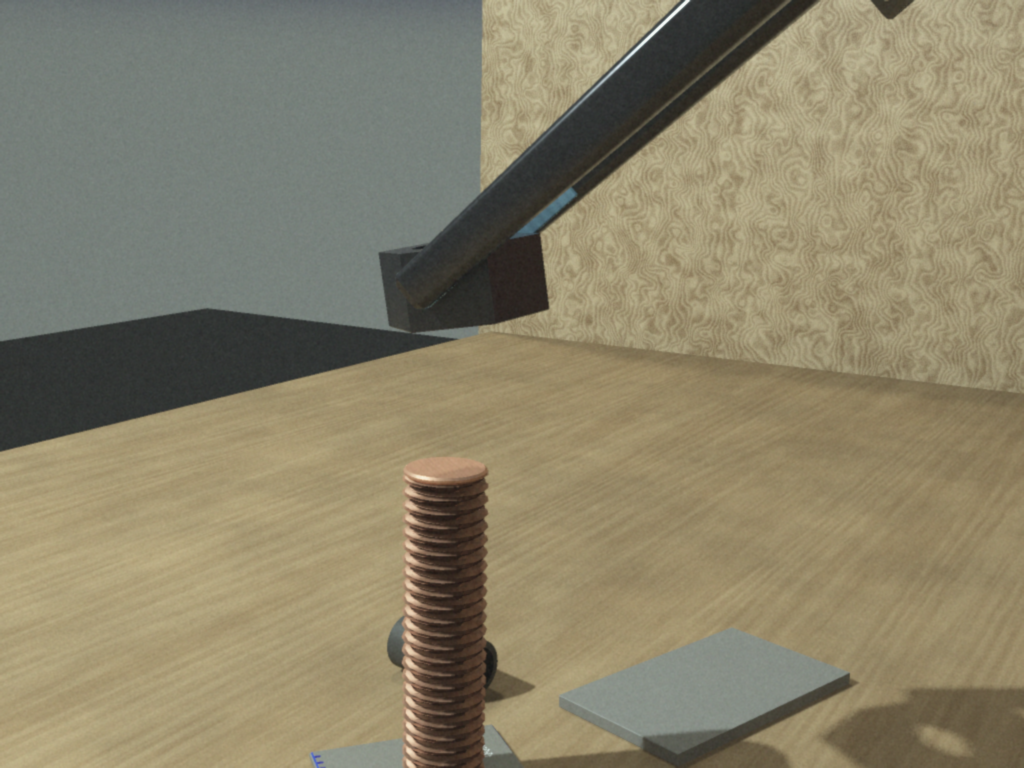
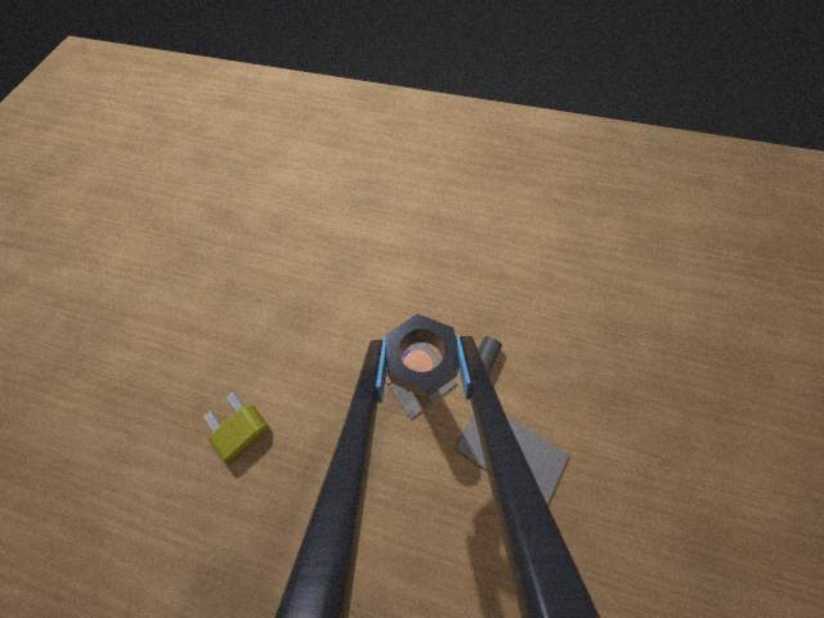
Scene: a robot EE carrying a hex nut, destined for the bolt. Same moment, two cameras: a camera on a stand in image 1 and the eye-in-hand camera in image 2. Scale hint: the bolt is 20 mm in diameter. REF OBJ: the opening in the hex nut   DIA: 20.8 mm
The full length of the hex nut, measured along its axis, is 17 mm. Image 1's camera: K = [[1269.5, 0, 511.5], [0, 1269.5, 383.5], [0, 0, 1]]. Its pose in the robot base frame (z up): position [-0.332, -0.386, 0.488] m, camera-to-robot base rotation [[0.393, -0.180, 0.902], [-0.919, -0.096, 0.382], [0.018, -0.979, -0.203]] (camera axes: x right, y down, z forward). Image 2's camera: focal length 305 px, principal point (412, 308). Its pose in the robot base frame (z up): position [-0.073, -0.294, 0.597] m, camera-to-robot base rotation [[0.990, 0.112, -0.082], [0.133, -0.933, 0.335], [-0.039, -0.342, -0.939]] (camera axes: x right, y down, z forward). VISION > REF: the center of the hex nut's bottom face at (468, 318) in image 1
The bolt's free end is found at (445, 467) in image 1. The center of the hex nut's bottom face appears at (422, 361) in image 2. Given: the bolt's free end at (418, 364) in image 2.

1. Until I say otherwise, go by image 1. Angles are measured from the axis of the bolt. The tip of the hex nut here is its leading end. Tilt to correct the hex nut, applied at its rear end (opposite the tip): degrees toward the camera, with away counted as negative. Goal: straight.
2°

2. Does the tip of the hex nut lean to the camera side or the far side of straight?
It leans to the camera side, by 2°.

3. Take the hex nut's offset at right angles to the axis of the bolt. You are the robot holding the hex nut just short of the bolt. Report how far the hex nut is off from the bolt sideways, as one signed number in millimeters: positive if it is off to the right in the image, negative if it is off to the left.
+5 mm

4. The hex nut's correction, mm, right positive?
-5 mm

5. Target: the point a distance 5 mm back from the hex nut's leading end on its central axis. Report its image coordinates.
(465, 296)

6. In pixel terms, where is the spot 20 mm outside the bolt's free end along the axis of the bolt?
(446, 381)

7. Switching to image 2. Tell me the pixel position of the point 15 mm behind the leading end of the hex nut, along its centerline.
(421, 351)

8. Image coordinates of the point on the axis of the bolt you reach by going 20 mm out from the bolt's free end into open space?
(417, 358)

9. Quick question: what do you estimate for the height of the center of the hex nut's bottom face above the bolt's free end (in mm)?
34 mm

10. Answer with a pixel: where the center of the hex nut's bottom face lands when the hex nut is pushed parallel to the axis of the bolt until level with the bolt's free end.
(422, 371)

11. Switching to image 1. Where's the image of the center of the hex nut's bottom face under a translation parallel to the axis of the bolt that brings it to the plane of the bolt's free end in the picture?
(466, 466)
